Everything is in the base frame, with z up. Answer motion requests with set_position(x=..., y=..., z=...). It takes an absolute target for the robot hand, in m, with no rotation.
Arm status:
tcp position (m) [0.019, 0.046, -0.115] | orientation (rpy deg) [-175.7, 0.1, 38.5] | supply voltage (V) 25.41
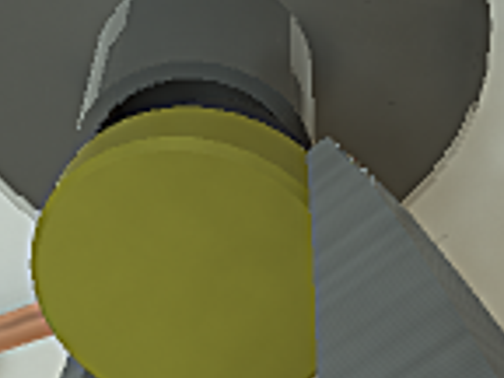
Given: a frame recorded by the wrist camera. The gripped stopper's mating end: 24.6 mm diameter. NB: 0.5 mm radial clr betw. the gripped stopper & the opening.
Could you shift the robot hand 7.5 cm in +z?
set_position(x=0.019, y=0.046, z=-0.040)
